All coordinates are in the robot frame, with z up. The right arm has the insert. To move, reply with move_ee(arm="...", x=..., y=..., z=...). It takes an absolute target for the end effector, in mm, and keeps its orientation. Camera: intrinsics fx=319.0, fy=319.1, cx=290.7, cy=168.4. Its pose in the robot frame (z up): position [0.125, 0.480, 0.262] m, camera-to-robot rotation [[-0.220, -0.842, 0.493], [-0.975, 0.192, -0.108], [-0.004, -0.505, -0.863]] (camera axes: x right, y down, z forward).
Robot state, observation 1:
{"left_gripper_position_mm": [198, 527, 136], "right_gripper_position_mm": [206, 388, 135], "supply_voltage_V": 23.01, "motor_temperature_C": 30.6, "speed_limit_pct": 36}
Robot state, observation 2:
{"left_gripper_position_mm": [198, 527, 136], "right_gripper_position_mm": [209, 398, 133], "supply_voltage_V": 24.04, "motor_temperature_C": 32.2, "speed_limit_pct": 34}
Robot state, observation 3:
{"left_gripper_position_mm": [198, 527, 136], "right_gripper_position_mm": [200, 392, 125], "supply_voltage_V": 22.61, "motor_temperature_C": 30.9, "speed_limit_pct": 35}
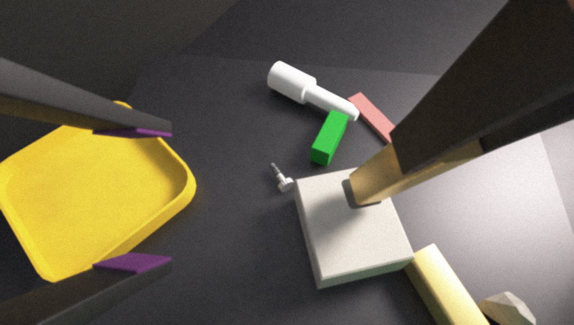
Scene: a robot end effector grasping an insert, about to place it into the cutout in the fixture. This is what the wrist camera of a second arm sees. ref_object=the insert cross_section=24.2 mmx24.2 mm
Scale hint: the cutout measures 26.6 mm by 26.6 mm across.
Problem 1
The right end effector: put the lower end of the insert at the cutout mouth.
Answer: move_ee(arm="right", x=204, y=392, z=109)

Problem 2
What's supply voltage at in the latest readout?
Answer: 22.61 V
